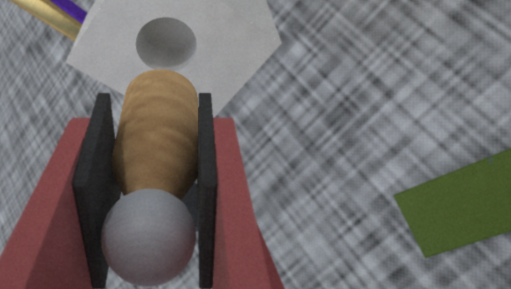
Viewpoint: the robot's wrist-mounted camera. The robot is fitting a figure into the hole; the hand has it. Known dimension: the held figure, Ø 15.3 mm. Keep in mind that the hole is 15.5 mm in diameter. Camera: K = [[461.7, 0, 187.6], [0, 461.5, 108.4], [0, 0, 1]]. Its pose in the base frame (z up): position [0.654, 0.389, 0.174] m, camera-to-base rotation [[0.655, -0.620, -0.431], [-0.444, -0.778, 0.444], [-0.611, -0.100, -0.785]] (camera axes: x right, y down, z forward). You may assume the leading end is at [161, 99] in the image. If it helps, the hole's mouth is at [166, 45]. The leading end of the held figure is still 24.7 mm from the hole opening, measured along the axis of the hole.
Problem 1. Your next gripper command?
It's lined up and straight, so push it straight in.
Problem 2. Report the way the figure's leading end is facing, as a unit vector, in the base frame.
[0.00, 0.81, -0.59]
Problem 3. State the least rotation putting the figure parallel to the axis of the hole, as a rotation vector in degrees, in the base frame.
[0, 0, 0]
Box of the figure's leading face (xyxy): [127, 70, 195, 126]
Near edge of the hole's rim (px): [168, 17]
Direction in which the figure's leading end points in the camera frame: [0.00, -0.57, 0.82]
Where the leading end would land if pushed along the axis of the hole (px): [166, 45]
